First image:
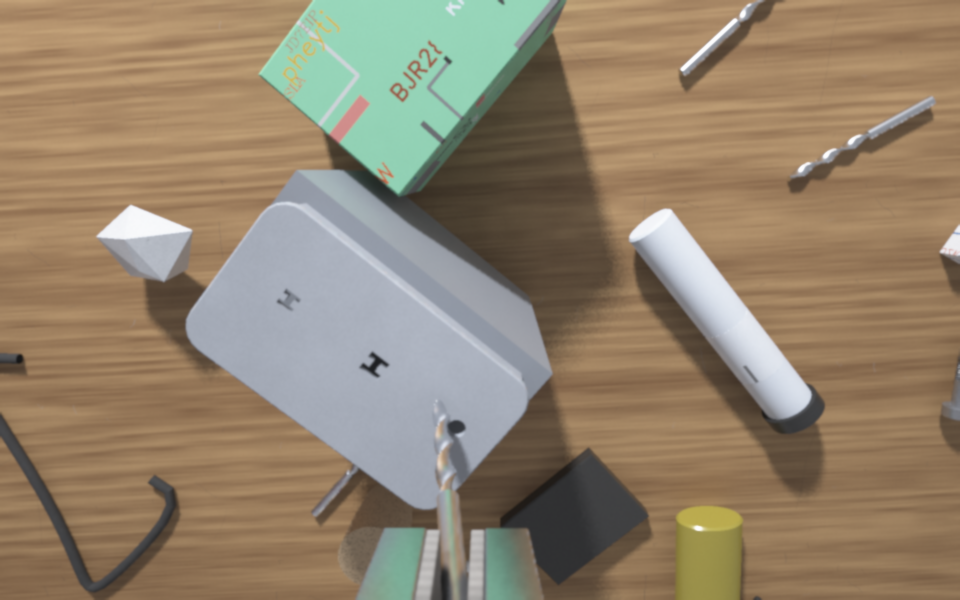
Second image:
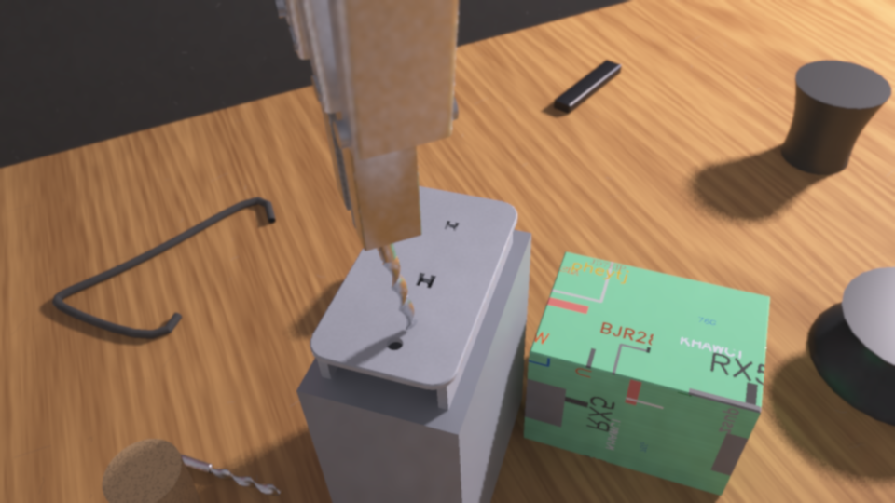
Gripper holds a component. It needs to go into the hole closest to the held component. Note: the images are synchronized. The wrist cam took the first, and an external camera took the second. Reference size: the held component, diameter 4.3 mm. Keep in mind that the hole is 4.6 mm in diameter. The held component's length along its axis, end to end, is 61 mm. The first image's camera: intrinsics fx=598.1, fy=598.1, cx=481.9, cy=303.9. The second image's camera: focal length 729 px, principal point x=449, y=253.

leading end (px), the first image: x=440, y=406
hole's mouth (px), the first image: x=456, y=428
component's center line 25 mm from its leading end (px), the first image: x=445, y=470
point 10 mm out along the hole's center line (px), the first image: x=453, y=447
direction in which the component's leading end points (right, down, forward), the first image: [-0.10, -0.35, 0.93]
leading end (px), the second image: x=411, y=324
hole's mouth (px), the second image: x=394, y=343
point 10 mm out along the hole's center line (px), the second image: x=391, y=320
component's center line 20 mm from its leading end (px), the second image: x=398, y=286
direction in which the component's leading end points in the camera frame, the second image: [0.12, 0.58, 0.81]
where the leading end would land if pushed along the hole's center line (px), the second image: x=411, y=327
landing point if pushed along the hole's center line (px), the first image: x=441, y=404

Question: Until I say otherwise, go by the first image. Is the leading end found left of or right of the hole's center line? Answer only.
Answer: left

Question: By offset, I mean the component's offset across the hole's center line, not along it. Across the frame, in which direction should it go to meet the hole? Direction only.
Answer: right

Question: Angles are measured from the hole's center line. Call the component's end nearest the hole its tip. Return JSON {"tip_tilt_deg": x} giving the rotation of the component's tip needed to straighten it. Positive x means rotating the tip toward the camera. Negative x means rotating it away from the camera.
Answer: {"tip_tilt_deg": -7}

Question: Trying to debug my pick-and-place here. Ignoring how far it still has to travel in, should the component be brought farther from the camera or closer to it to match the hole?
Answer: Farther

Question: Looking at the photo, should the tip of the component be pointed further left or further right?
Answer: It should be pointed further right.

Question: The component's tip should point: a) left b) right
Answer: b

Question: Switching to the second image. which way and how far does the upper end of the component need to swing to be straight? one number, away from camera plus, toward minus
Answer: +8°

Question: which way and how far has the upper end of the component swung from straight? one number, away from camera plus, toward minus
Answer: -8°
